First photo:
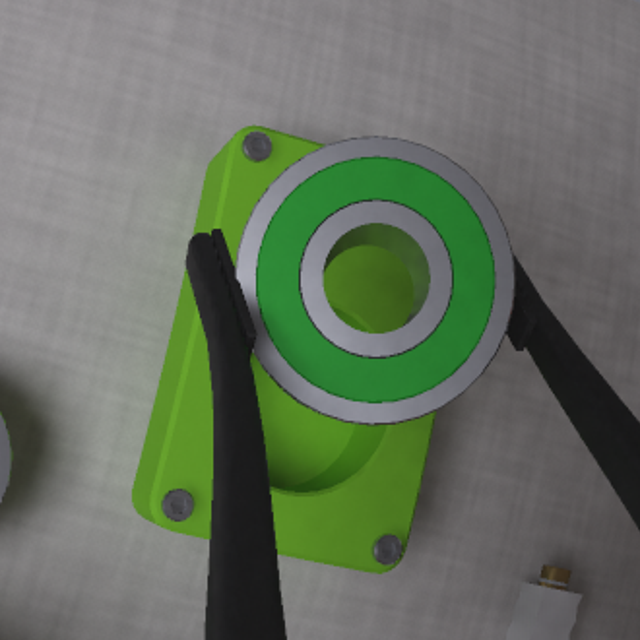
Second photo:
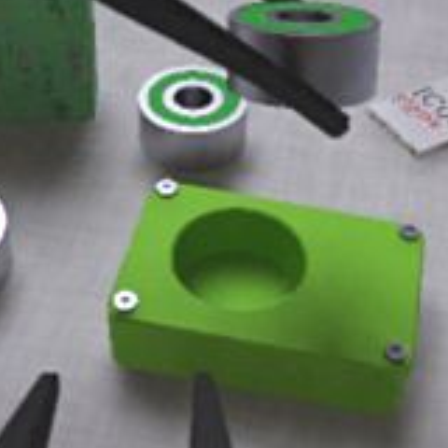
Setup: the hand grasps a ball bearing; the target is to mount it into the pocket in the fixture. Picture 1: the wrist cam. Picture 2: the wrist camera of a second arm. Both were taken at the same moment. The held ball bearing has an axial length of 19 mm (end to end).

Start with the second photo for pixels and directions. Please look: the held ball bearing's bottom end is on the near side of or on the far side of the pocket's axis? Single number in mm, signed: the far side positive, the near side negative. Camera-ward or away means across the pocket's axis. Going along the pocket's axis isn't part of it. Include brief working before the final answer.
The second photo: leading end at (301, 86), pocket at (239, 256)
The first photo: leading end at (366, 293), pocket at (307, 396)
Let g be the gap along the axis, d the offset away from the second photo's camera, and s the offset to the right in the second photo
s ≈ 12.3 mm
In the second photo it looks 45.7 mm out along the axis: 0.68 g + 0.73 d - 0.02 s = 45.7
In the first photo it looks 10.6 mm out along the axis: 0.35 g - 0.92 d + 0.2 s = 10.6
Solving: g = 54.7 mm, d = 12.0 mm
So: 12.0

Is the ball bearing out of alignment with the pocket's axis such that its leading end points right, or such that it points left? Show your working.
Leading end at (301, 86)
10 mm back along its center line: (302, 49)
If it were straight, that would be at (305, 54)
The difference has a component of 2.5 px left
At about 3.93 px/mm, that's 2.5 / 3.93 = 0.6 mm
Its back end leans asin(0.6 / 10) = 3° that way, so its leading end points right
So: Right

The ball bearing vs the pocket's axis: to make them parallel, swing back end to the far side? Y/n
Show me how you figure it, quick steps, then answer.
If it were straight, the ball bearing would be seen about 54° from end-on
It's seen about 73° from end-on
Its back end leans 73 - 54 = 19° to the far side, so its leading end points to the near side
So: No

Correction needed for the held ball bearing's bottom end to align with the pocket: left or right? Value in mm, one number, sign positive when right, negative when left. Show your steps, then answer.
Leading end at (301, 86), pocket at (239, 256)
Gap along the axis ≈ 54.7 mm
Pushed straight in, it lands at (283, 232)
Its miss has a component of 41.5 px right
Scale that way ≈ 3.38 px/mm
Offset = 41.5 / 3.38 = 12.3 mm
So: -12.3
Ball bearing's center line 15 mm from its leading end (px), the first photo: (374, 281)
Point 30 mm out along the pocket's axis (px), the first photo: (365, 390)
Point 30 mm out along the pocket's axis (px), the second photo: (245, 180)
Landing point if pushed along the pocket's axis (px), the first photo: (261, 330)
